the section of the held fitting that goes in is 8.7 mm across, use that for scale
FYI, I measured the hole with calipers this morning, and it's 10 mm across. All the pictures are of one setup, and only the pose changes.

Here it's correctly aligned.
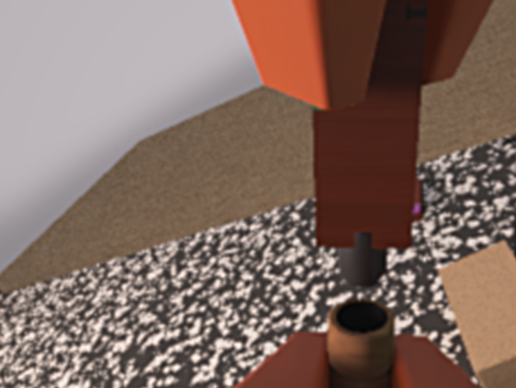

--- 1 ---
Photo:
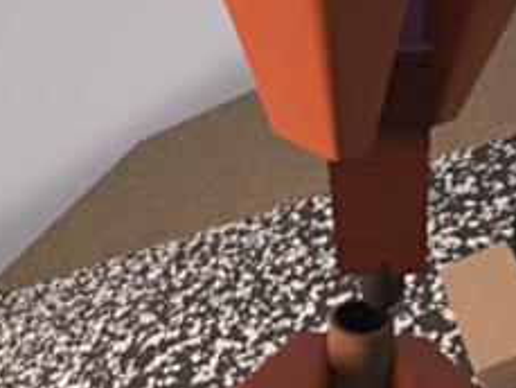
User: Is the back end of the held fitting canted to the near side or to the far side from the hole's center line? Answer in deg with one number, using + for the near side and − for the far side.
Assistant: +4
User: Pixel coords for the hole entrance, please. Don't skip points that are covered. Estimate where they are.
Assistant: (361, 316)
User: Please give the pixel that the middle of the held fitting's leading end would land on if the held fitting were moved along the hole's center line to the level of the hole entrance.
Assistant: (382, 304)
